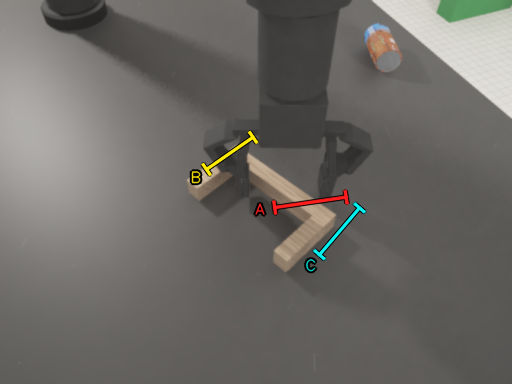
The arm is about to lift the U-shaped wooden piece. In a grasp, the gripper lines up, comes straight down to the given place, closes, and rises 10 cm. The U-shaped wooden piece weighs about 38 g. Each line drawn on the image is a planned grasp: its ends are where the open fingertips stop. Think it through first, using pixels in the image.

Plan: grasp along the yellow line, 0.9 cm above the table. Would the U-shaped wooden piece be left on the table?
Open fingertips: [206, 169] and [253, 137]
Way in: a finger hits the U-shaped wooden piece at [208, 171].
Answer: Yes.
